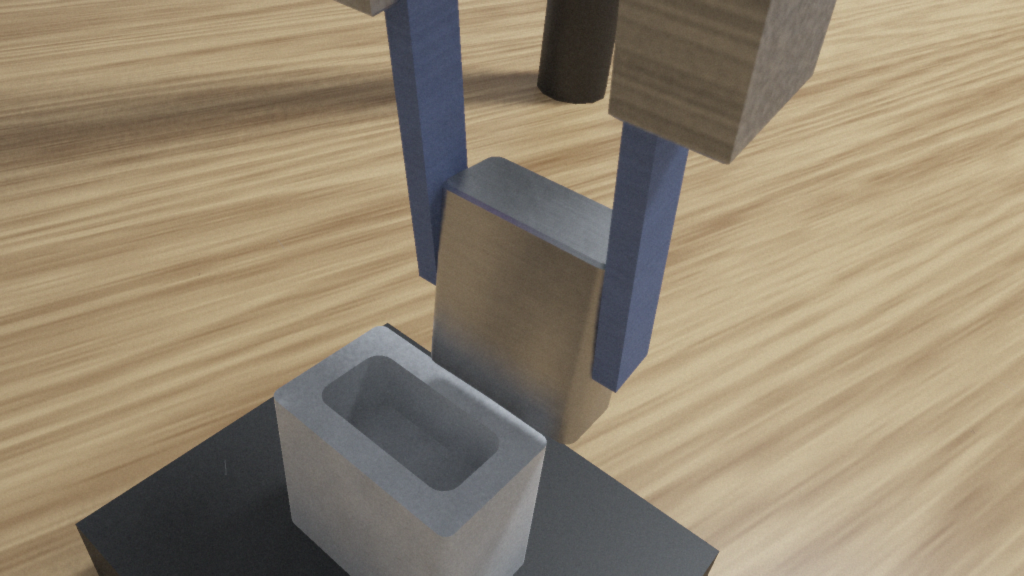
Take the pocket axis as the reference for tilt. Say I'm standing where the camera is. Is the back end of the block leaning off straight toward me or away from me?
Away
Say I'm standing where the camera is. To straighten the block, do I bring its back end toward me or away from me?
Toward
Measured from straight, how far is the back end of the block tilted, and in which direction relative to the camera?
1.7°, away from the camera
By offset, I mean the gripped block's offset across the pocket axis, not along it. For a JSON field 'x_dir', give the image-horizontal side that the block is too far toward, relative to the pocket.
right
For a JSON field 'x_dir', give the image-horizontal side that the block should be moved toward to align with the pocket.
left
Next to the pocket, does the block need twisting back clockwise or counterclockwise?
clockwise
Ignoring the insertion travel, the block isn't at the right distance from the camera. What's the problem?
It's too far from the camera.
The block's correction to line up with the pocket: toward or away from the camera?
Toward
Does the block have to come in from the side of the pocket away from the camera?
Yes
